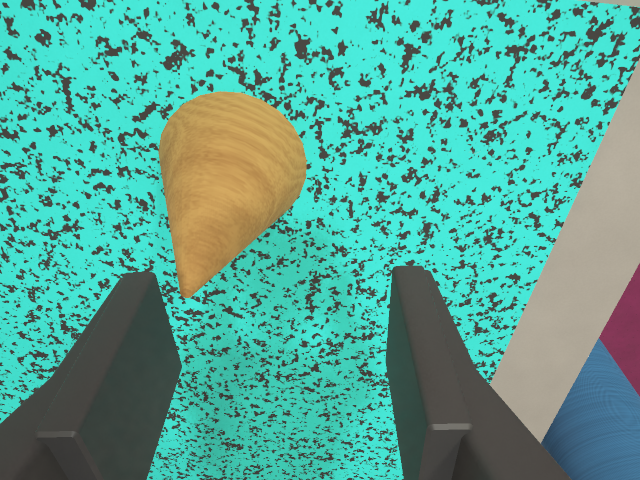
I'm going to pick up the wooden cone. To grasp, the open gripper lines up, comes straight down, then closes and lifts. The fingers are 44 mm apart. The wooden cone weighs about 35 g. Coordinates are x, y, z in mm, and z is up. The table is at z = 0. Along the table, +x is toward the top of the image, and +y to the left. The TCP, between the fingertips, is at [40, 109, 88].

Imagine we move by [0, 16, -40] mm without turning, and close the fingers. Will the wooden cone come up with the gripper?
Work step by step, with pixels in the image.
Open fingertips: [151, 219] and [311, 215]
Their height above the table: 47 mm
Way in: clear.
The fingers overlap it by 25 mm from their tips.
Width at the pads: 20 mm
Once gripped, the pads press on it about 20° from head-on.
Weight: about 35 g
Center of mass: [224, 189], 2 mm horizontally from the middle of where it's gripped
The pads can hold that.
Answer: Yes.

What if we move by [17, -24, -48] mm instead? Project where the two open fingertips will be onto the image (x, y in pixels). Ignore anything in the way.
[294, 150] and [458, 146]

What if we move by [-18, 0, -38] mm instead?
[216, 275] and [366, 271]

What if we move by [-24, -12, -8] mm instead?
[244, 370] and [422, 367]

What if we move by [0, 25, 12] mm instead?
[15, 371] and [259, 365]

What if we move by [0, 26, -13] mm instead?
[73, 282] and [267, 277]

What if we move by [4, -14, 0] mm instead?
[235, 309] and [458, 304]

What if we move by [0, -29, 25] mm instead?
[309, 436] and [592, 430]

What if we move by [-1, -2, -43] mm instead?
[220, 215] and [376, 211]
